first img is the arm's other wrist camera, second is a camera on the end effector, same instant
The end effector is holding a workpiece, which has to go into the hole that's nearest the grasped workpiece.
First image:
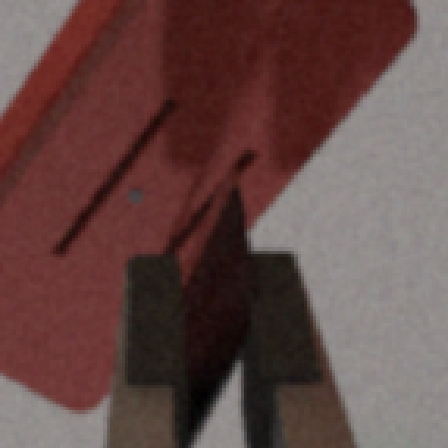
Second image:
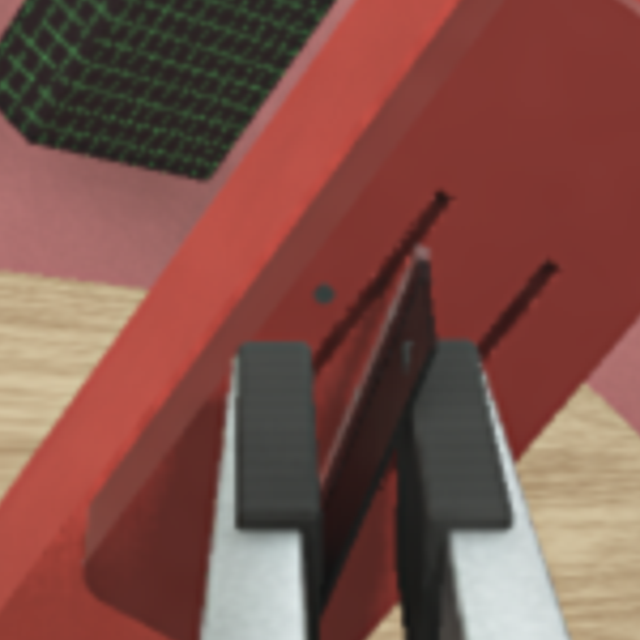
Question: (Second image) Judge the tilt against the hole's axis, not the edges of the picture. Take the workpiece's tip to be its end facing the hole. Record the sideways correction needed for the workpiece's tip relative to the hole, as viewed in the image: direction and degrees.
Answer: Left, 4.3°

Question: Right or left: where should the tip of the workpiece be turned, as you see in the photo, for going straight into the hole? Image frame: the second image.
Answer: left

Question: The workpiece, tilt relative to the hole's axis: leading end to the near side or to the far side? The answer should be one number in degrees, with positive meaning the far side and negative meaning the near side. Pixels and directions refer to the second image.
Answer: 7.2

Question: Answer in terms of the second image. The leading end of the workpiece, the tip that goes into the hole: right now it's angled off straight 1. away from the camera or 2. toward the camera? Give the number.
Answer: 1

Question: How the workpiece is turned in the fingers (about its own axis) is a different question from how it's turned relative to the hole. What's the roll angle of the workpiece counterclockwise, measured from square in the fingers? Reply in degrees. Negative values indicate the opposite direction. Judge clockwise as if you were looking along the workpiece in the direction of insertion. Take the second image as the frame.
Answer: -20.7

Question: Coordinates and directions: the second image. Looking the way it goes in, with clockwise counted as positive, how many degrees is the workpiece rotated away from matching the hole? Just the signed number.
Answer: -14.3

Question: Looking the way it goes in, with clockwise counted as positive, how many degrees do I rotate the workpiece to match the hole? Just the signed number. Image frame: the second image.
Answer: +14.3

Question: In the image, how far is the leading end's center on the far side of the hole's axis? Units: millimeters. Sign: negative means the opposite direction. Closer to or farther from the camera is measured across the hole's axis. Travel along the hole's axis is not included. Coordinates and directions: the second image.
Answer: 2.3
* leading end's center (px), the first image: [191, 255]
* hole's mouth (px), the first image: [190, 227]
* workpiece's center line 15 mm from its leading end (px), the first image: [203, 332]
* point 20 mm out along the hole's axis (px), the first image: [189, 310]
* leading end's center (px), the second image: [364, 384]
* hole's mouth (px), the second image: [356, 313]
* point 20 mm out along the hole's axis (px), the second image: [378, 407]
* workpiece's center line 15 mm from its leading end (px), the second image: [364, 447]
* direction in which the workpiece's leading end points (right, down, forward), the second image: [0.10, -0.33, 0.94]
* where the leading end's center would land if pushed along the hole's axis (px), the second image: [353, 335]
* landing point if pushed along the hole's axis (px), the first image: [192, 213]

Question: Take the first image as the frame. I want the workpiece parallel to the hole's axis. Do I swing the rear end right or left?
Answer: left

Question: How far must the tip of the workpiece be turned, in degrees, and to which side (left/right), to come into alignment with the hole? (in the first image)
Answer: 5.8 degrees, right
